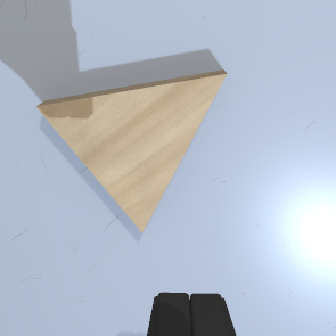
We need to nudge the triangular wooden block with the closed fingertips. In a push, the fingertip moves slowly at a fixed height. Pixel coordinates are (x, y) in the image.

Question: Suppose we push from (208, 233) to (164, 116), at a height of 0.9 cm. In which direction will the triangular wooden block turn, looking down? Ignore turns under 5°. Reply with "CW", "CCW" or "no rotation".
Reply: CCW
